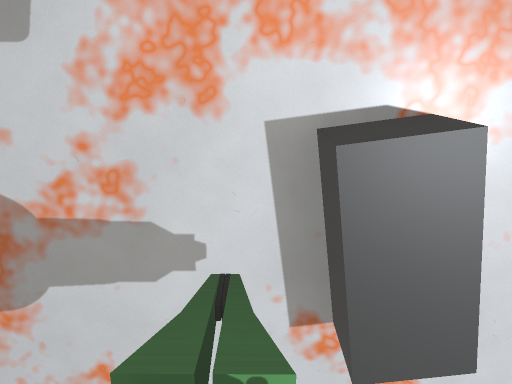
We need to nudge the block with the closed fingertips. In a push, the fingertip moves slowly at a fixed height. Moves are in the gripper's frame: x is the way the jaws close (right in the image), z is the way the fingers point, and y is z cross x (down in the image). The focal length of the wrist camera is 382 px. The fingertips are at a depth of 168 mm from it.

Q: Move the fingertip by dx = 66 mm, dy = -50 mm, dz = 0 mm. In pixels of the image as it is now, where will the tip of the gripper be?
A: [387, 171]

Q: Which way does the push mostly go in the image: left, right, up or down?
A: right

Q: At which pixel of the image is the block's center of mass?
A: [393, 246]

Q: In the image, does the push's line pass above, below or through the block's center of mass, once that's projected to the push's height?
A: Above it

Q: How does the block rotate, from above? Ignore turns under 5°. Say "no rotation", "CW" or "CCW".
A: CW
